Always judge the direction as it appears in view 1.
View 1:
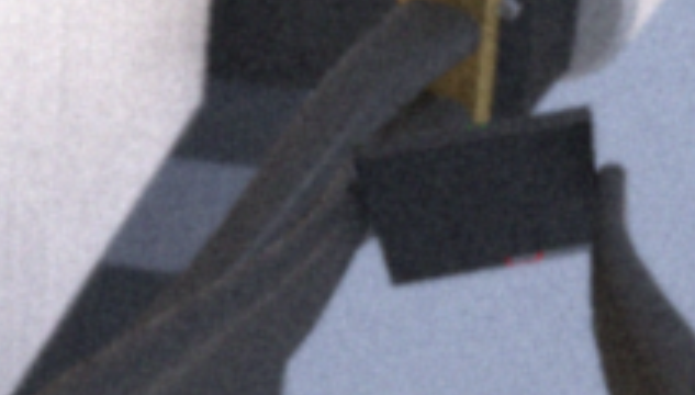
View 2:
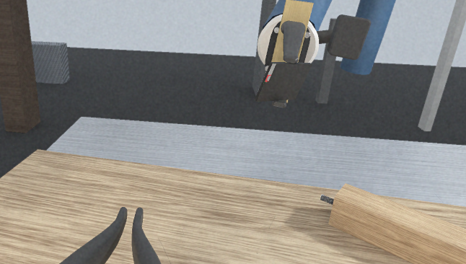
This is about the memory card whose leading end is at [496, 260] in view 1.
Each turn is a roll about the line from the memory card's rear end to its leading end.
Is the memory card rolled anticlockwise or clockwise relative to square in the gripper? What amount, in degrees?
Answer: 11.4° anticlockwise
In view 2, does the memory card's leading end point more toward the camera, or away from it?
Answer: Toward
